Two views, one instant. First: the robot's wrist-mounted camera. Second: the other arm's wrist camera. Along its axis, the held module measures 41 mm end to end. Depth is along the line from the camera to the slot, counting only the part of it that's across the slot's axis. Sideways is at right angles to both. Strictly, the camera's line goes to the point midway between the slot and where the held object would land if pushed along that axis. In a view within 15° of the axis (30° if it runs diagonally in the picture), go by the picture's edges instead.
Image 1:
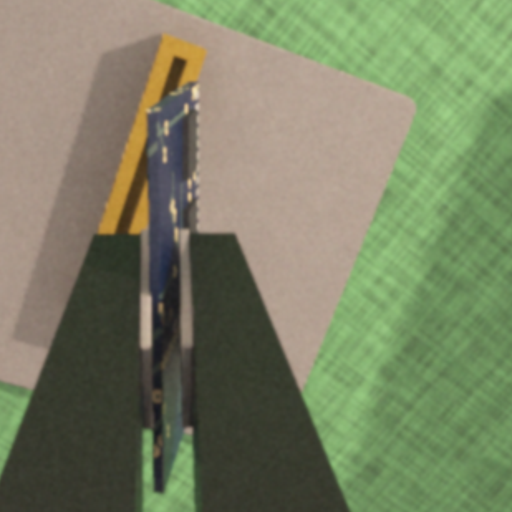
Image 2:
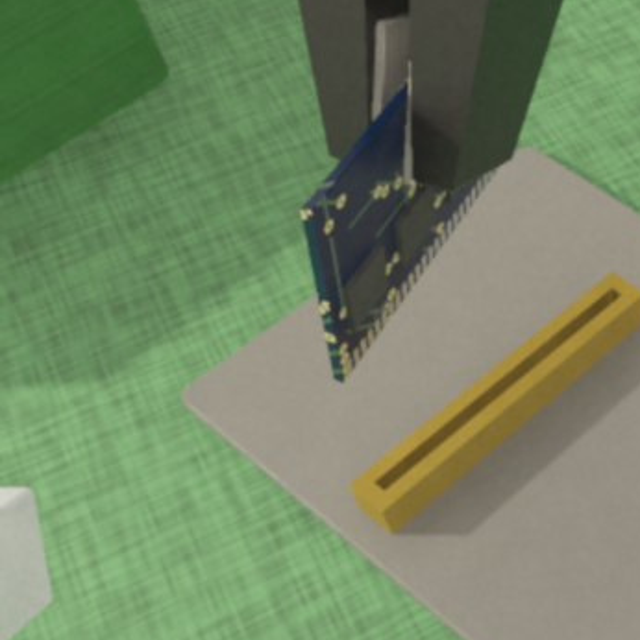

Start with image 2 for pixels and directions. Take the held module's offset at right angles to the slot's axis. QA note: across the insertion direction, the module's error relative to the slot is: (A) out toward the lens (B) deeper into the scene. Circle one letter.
B

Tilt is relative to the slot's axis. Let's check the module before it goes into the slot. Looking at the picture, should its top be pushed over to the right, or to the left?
Left

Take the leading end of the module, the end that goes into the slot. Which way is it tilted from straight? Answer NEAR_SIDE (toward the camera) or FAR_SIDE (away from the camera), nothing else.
FAR_SIDE

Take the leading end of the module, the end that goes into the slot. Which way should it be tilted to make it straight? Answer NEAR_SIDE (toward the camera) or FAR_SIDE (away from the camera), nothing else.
NEAR_SIDE

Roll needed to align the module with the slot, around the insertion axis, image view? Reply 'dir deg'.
cw 20

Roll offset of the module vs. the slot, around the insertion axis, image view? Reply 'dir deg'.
ccw 20

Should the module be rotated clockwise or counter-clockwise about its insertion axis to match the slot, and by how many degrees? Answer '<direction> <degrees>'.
clockwise 20

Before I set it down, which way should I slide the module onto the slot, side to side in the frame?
Right
